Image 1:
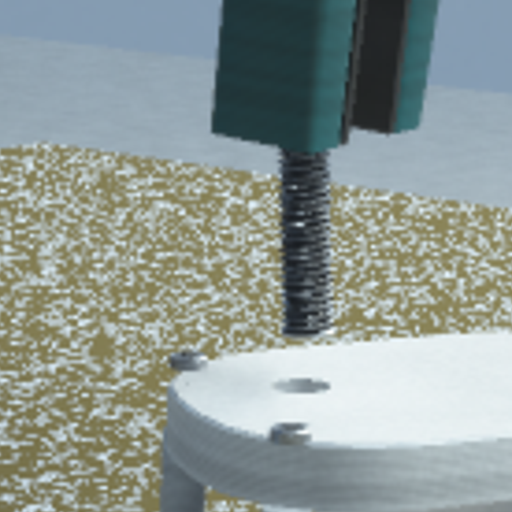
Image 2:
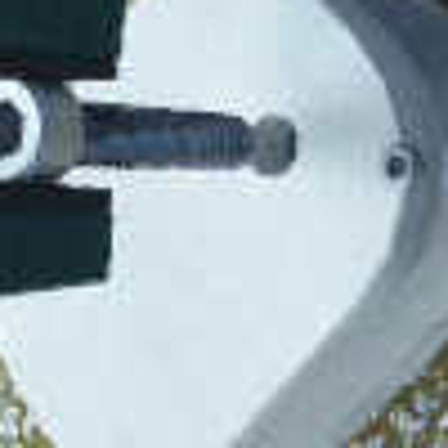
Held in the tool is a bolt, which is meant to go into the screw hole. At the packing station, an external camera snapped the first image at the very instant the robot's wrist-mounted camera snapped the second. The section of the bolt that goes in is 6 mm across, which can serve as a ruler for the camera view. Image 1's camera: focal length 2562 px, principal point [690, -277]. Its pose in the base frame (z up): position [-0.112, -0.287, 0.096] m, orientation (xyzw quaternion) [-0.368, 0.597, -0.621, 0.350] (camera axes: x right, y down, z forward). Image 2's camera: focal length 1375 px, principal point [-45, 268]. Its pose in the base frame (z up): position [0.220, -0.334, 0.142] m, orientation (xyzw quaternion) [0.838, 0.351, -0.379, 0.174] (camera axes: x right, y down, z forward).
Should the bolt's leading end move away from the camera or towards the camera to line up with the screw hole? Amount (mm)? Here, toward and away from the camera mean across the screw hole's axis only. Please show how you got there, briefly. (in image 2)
Image 2: leading end at [230, 143], screw hole at [271, 145]
Image 1: leading end at [308, 334], screw hole at [300, 386]
Let g be the gap along the axis, d the offset away from image 2's camera, and s the offset downward in image 2
s ≈ 0.0 mm
In image 2 it looks 4.0 mm out along the axis: 0.59 g + 0.8 d = 4.0
In image 1 it looks 5.5 mm out along the axis: 0.97 g - 0.12 d + 0.21 s = 5.5
Solving: g = 5.8 mm, d = 0.7 mm
So: towards, 0.7 mm

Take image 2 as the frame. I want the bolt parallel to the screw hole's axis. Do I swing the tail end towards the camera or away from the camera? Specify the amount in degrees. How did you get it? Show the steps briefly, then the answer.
Leading end at [230, 143]
30 mm back along its center line: [28, 130]
If it were straight, that would be at [9, 131]
The difference has a component of 18.1 px towards the camera
At about 8.11 px/mm, that's 18.1 / 8.11 = 2.2 mm
Its tail end leans asin(2.2 / 30) = 4° that way, so its leading end points away from the camera
So: away, 4°
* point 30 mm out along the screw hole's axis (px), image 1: [312, 111]
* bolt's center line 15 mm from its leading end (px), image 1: [305, 196]
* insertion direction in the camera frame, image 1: [-0.04, 1.00, -0.02]
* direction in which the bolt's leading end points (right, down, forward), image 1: [0.03, 1.00, -0.04]
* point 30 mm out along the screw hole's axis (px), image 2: [62, 134]
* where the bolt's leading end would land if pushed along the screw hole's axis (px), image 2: [265, 145]
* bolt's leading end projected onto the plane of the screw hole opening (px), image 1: [306, 386]
